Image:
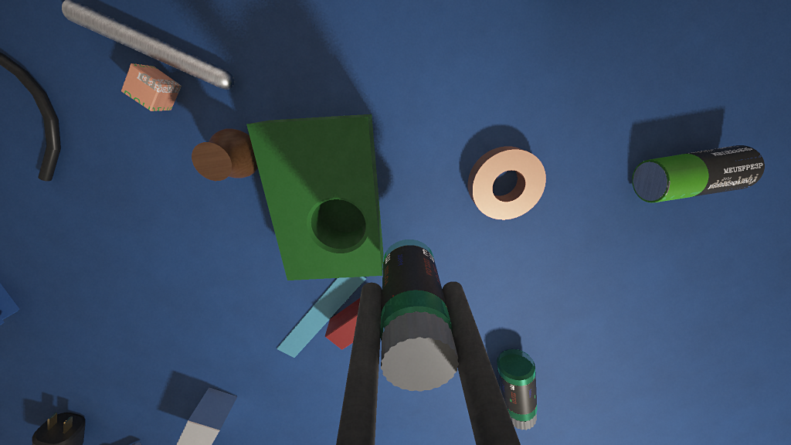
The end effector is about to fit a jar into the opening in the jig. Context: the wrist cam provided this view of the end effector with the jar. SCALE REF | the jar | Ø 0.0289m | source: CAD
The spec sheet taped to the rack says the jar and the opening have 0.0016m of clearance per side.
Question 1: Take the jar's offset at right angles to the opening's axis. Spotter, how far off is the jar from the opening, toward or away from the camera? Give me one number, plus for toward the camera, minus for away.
-10.4 mm

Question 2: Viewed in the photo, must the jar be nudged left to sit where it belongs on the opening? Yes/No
Yes

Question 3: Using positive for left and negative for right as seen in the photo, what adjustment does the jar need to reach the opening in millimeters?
+43.0 mm

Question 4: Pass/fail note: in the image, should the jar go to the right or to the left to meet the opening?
To the left
